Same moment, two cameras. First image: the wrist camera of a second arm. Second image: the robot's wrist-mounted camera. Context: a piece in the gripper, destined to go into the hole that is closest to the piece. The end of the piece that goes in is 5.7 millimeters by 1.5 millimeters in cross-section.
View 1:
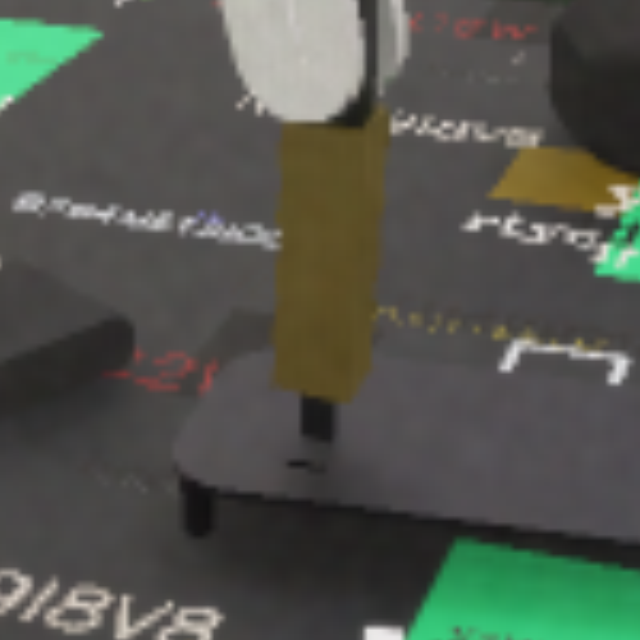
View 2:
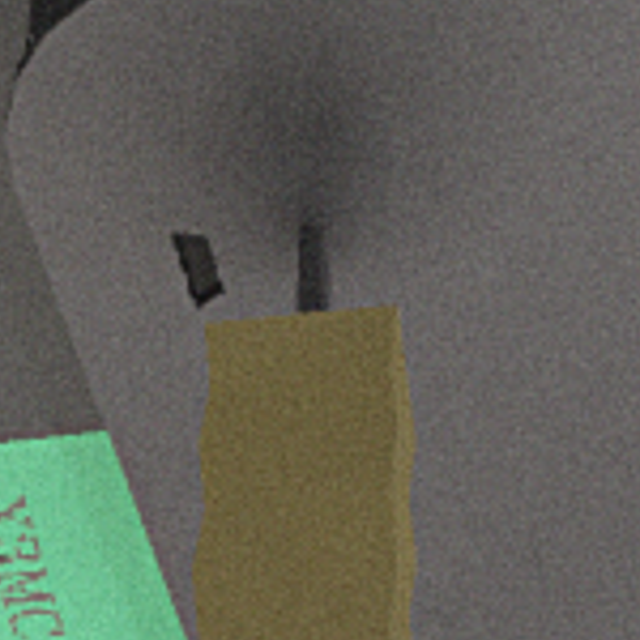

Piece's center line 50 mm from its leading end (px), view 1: (335, 143)
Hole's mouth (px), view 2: (199, 269)
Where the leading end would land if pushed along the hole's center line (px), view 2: (315, 248)
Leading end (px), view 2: (315, 252)
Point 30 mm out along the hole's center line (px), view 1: (300, 288)

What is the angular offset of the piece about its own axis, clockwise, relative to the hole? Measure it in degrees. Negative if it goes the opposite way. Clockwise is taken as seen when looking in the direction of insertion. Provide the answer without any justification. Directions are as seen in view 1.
+5

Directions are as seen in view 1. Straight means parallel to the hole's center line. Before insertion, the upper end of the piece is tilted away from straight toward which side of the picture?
Right
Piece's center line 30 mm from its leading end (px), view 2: (307, 620)
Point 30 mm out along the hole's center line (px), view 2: (193, 605)
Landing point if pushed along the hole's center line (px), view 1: (318, 439)

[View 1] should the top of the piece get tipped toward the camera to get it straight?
no

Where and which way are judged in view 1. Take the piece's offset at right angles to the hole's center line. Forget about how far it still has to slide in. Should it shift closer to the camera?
Yes

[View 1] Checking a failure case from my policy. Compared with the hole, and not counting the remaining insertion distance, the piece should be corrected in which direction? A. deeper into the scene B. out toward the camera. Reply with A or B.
B
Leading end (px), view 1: (318, 437)
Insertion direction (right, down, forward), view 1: [-0.02, 0.79, 0.61]
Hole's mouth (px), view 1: (305, 464)

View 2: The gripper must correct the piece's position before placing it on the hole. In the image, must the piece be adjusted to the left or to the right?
To the left

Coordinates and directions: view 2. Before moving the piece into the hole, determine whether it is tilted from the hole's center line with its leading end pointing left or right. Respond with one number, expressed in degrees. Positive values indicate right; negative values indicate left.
+2

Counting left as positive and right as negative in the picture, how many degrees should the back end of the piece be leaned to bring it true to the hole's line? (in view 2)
-2°
